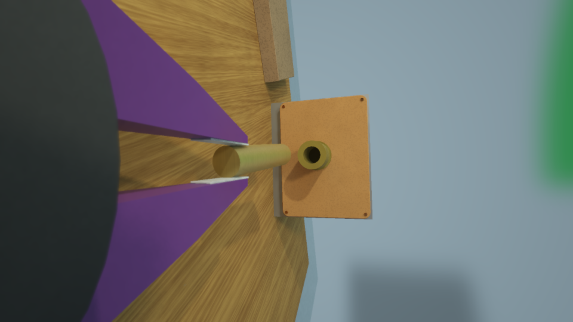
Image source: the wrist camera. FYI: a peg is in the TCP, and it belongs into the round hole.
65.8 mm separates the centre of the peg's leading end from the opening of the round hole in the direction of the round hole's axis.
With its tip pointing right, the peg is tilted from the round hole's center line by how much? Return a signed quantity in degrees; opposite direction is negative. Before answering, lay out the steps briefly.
Tip at (281, 154)
50 mm back along its center line: (252, 158)
If it were straight, that would be at (259, 152)
The difference has a component of 6.8 px left
At about 1.4 px/mm, that's 6.8 / 1.4 = 4.9 mm
Its rear end leans asin(4.9 / 50) = 6° that way, so its tip points right
Final answer: 6

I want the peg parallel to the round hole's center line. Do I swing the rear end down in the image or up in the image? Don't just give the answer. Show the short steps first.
Tip at (281, 154)
50 mm back along its center line: (252, 158)
If it were straight, that would be at (259, 152)
The difference has a component of 5.7 px down in the image
At about 1.5 px/mm, that's 5.7 / 1.5 = 3.8 mm
Its rear end leans asin(3.8 / 50) = 4° that way, so its tip points up in the image
Final answer: up

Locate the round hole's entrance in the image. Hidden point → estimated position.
(311, 154)

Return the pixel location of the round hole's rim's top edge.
(311, 146)

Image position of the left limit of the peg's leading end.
(271, 154)

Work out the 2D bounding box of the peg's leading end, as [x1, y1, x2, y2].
[271, 143, 291, 165]

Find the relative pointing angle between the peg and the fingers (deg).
7

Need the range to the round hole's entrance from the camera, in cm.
27.8 cm

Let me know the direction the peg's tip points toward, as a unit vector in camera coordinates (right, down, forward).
[0.36, -0.08, 0.93]

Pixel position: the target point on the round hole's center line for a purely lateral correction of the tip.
(297, 153)

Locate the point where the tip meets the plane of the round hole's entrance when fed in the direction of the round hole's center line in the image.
(298, 156)
